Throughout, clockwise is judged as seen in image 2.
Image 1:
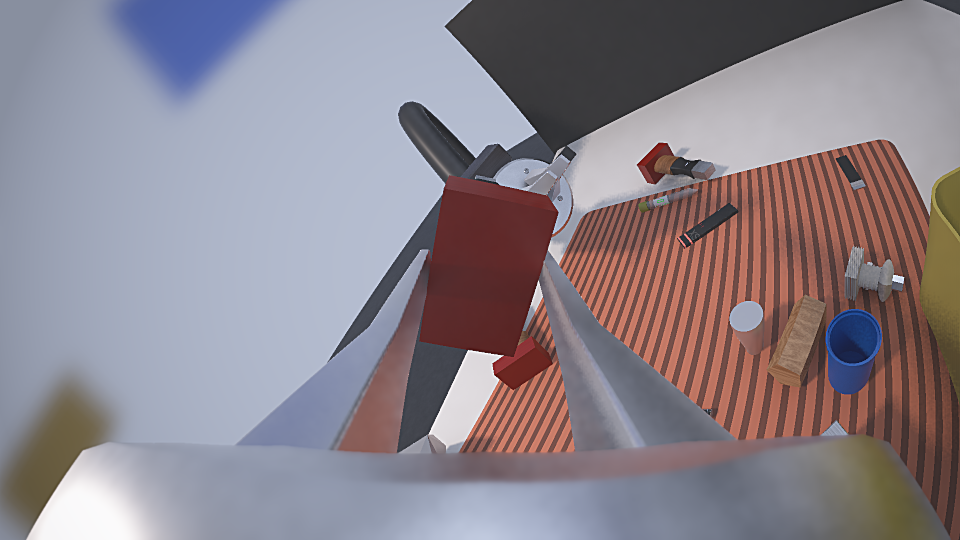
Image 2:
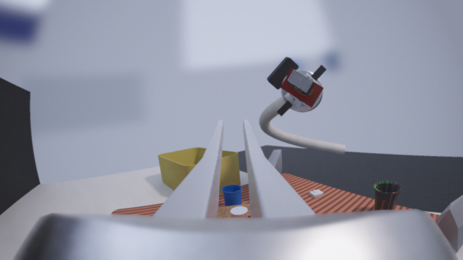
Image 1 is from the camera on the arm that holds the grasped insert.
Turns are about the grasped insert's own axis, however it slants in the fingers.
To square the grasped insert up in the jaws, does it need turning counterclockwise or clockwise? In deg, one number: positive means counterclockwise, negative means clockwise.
-13
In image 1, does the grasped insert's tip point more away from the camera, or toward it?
Away
